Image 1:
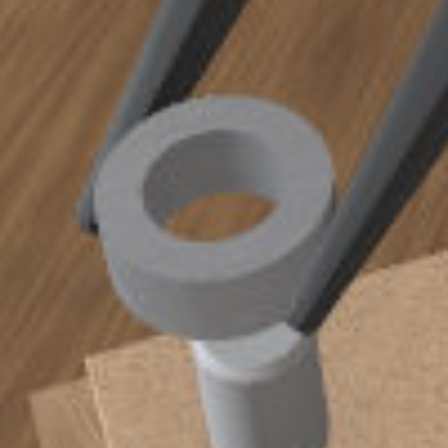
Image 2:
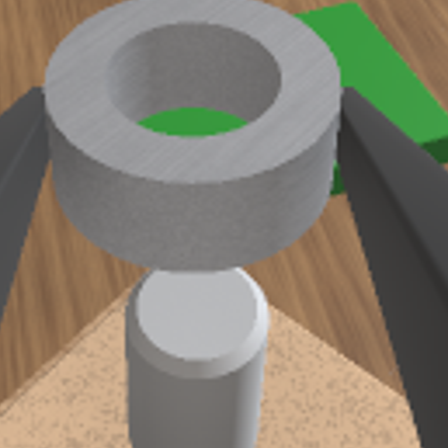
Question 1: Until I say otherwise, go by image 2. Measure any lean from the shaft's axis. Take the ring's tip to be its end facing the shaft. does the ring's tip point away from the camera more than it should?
no
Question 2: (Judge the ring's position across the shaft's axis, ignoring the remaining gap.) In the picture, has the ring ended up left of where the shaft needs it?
Yes
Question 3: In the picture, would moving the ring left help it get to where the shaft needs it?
No
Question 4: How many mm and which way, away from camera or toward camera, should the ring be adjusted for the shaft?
5 mm toward the camera.
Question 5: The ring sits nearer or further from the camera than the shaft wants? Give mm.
Further, 5 mm.
